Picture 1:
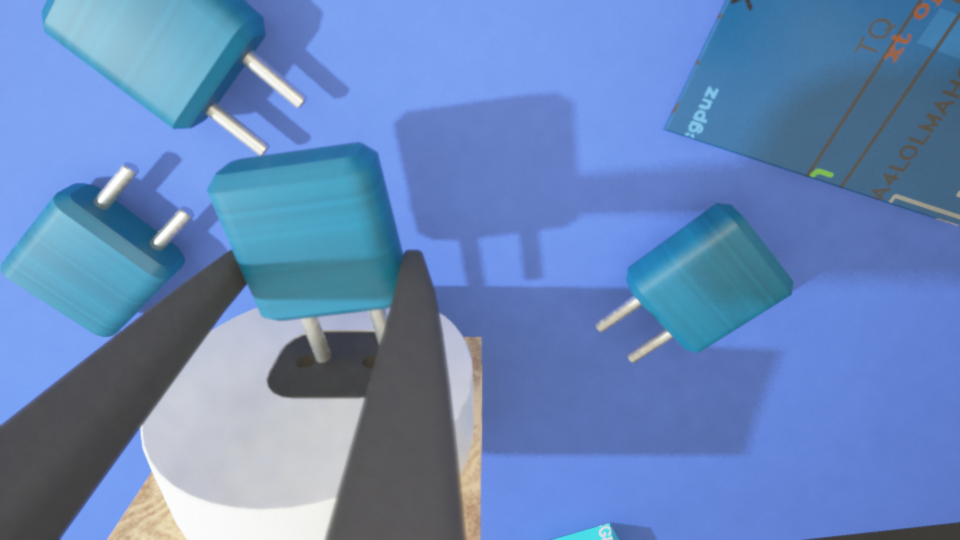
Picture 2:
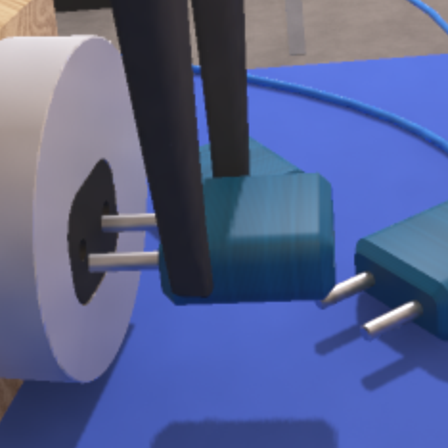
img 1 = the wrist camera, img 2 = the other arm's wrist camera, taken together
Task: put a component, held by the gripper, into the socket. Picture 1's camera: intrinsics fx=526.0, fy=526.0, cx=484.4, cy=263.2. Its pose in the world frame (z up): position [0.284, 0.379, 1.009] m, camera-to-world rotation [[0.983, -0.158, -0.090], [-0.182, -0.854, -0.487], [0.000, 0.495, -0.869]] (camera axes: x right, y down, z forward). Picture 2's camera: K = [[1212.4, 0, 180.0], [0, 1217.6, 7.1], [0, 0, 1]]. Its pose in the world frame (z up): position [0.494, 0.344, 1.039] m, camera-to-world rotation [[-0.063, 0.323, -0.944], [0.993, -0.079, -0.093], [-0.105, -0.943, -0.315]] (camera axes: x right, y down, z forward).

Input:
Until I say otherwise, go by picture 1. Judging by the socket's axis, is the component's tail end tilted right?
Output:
no
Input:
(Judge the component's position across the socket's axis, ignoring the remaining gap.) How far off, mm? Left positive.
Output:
-5.1 mm
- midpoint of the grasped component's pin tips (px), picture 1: (356, 355)
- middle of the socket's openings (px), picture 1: (338, 361)
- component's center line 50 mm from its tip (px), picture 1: (302, 193)
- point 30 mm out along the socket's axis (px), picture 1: (322, 271)
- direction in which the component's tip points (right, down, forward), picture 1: [0.14, 0.86, 0.49]
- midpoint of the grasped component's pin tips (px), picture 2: (95, 243)
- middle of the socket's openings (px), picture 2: (94, 230)
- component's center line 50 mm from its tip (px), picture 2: (297, 234)
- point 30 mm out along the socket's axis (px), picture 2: (210, 233)
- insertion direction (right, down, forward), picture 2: [-0.96, 0.02, 0.26]
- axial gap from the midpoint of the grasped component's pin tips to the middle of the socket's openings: 1.7 mm
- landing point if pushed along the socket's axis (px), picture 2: (88, 243)
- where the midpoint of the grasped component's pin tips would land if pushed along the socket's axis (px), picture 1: (357, 359)
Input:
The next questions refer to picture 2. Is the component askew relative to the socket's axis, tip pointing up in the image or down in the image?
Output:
down
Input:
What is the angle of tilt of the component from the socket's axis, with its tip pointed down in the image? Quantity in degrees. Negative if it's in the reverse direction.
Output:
4
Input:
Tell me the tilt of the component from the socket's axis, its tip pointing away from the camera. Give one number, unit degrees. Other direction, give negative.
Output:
-7
